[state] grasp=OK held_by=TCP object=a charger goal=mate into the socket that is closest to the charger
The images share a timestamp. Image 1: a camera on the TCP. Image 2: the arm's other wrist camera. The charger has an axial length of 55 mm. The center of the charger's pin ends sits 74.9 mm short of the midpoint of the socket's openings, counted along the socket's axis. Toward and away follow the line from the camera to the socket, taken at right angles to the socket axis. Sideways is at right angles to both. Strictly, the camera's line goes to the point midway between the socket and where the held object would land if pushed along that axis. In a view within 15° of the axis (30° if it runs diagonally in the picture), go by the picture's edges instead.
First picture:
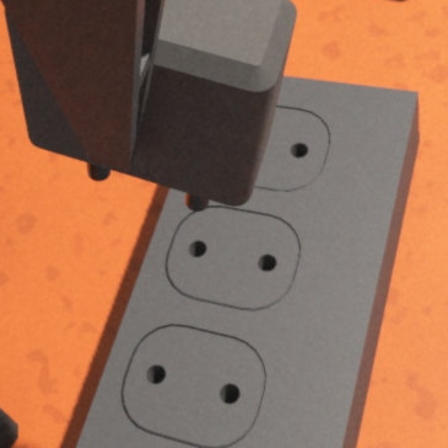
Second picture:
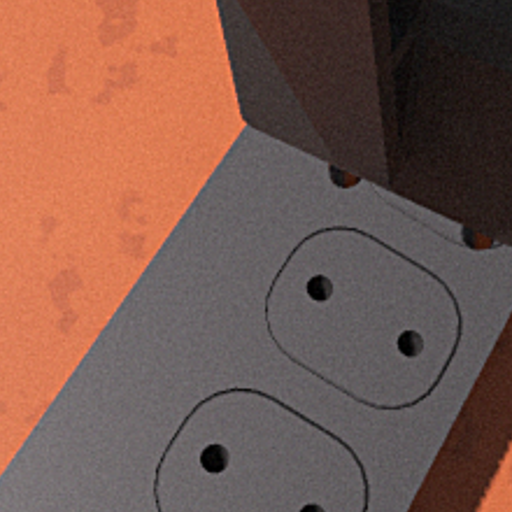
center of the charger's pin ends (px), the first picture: (147, 187)
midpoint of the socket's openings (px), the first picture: (192, 383)
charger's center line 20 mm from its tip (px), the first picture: (148, 131)
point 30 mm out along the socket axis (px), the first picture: (164, 334)
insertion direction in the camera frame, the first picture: [0.24, 0.60, 0.77]
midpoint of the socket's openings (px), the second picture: (365, 315)
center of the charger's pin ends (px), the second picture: (411, 205)
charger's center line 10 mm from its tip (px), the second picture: (410, 166)
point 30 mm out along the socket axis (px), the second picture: (401, 263)
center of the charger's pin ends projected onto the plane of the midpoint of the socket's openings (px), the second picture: (317, 355)
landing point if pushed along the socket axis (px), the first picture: (219, 345)

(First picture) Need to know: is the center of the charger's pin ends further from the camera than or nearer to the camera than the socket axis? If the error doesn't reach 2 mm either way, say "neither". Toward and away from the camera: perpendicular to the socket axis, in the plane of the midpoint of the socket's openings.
further

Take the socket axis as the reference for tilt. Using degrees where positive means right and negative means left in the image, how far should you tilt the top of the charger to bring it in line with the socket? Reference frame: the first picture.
-11°

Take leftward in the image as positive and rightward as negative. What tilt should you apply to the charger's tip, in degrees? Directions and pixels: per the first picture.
-11°

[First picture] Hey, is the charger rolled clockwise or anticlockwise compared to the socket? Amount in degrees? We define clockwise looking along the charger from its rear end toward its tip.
0°

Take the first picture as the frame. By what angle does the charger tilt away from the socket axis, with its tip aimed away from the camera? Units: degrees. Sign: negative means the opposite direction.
10

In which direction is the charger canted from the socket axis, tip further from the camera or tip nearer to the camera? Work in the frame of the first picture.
further
